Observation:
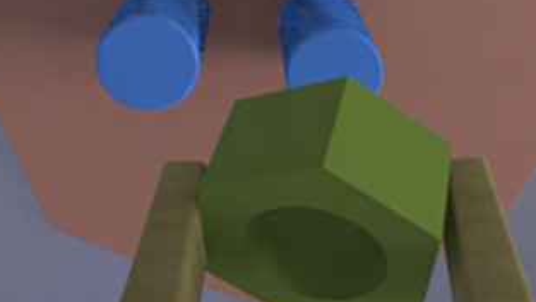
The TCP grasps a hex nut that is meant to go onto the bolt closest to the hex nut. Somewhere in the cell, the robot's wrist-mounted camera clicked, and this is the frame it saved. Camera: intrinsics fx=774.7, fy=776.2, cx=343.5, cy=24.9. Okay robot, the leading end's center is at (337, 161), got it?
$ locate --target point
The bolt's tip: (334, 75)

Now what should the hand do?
Tilt the hex nut's tail end 21.5° right and 18.4° towards the camera, pivoting on its leading end. Shift the hex nut 2.6 mm right. Then push it straight on.
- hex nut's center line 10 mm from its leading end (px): (320, 228)
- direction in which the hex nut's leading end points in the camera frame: [0.19, -0.61, 0.77]
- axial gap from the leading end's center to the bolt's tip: 27.8 mm
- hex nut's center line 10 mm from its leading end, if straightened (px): (347, 202)
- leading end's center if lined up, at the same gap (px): (357, 154)
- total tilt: 28.0°
